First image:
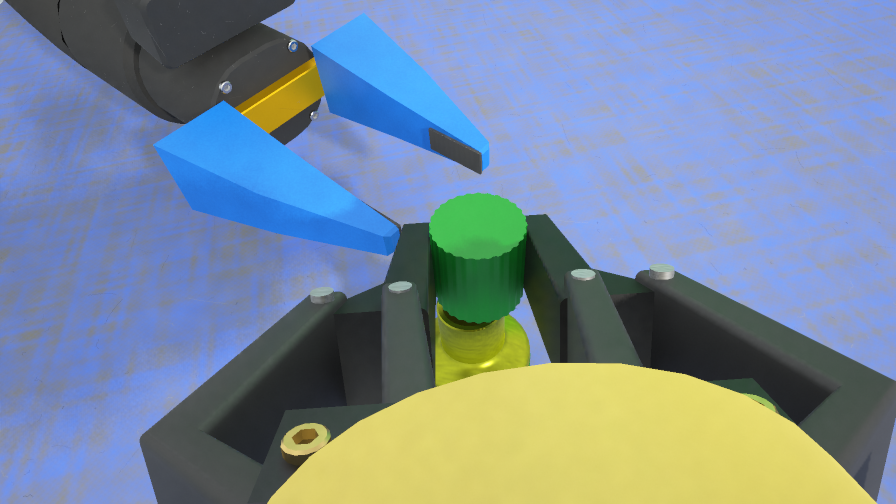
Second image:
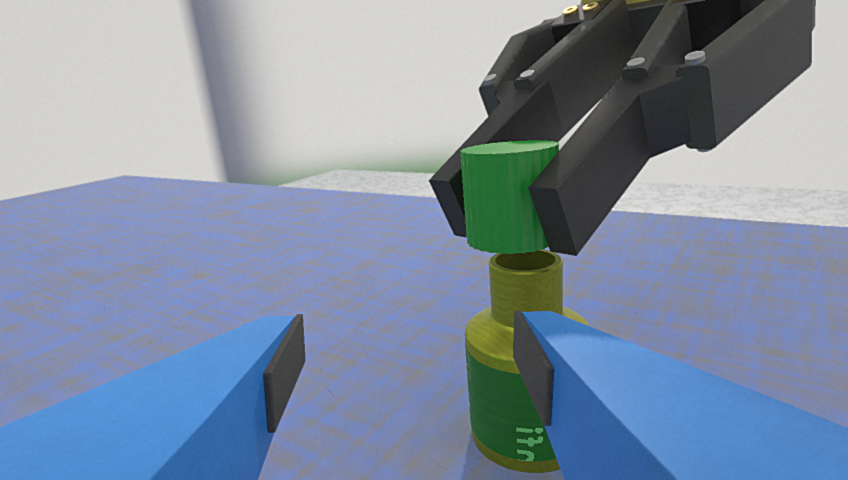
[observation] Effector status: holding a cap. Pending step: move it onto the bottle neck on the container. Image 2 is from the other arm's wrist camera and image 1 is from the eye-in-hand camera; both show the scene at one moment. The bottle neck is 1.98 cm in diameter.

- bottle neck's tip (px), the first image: x=469, y=304
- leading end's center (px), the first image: x=479, y=288
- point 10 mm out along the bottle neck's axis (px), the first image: x=467, y=280
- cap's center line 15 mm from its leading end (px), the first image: x=478, y=251
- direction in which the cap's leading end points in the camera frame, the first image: [0.05, 0.70, 0.71]
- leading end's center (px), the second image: x=513, y=239
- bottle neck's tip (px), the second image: x=525, y=259
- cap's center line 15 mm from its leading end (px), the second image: x=510, y=184
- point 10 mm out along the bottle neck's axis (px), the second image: x=524, y=224
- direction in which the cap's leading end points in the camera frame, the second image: [0.09, 0.96, 0.27]
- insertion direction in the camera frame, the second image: [0.08, 0.95, 0.31]
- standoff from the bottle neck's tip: 6 mm
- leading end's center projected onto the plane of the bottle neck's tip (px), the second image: x=514, y=258
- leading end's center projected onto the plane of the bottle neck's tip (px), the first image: x=480, y=300
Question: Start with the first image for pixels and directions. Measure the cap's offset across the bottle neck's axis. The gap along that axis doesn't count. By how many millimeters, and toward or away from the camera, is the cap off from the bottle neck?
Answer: 1 mm away from the camera.
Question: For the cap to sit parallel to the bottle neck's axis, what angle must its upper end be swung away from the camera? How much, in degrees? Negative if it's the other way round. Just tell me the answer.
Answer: +1
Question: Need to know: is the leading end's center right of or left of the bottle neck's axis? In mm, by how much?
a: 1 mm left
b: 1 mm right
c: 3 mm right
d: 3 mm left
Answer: c
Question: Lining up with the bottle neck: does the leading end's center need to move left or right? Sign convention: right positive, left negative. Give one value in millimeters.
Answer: -3
